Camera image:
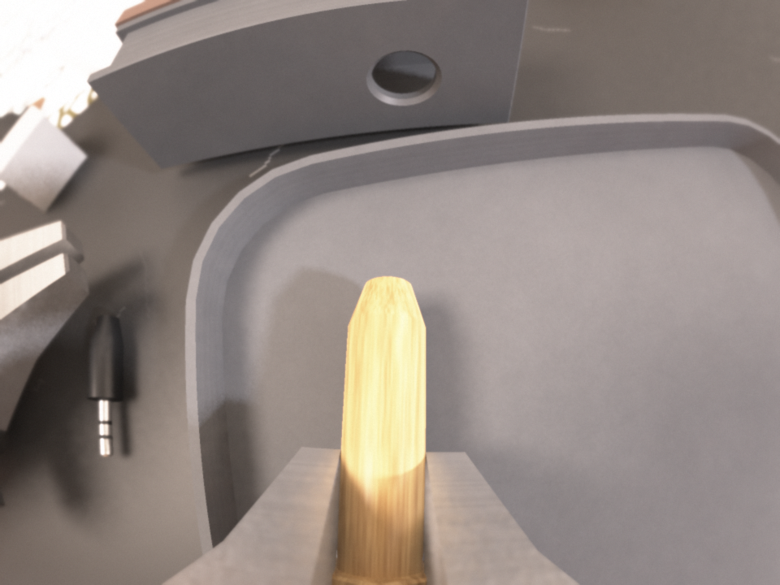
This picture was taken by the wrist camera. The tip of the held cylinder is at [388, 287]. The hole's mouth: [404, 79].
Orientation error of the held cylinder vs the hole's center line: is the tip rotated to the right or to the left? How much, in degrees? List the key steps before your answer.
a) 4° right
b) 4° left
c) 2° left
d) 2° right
Tip at [388, 287]
50 mm back along its center line: [379, 571]
If it were straight, that would be at [401, 565]
The difference has a component of 20.1 px to the left
At about 6.09 px/mm, that's 20.1 / 6.09 = 3.3 mm
Its rear end leans asin(3.3 / 50) = 4° that way, so its tip points to the right
So: a
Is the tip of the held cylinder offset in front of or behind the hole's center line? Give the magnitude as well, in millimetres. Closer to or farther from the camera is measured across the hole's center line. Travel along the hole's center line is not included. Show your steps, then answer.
Tip at [388, 287], hole at [404, 79]
Gap along the axis ≈ 44.4 mm
Pushed straight in, it lands at [380, 111]
Its miss has a component of 30.6 px away from the viewer
Scale that way ≈ 3.11 px/mm
Offset = 30.6 / 3.11 = 9.8 mm
So: 9.8 mm behind
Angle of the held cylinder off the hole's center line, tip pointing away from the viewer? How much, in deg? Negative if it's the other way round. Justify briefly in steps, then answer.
If it were straight, the held cylinder would be seen about 69° from end-on
It's seen about 65° from end-on
Its rear end leans 69 - 65 = 4° toward the viewer, so its tip points away from the viewer
So: 4
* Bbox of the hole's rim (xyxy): [371, 54, 436, 102]
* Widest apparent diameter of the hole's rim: 65 px
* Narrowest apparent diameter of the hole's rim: 47 px
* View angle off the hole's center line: 41°
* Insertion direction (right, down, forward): [-0.04, -0.94, 0.34]
